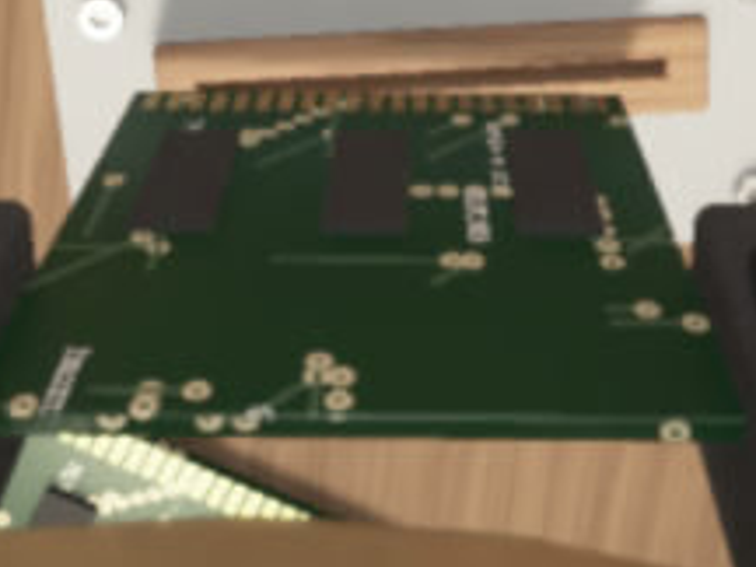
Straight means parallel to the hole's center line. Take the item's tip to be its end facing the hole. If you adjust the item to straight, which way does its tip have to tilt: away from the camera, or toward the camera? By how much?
Toward the camera, 3 degrees

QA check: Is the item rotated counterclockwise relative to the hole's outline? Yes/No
No

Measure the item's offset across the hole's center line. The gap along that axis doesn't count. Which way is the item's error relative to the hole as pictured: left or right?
Left
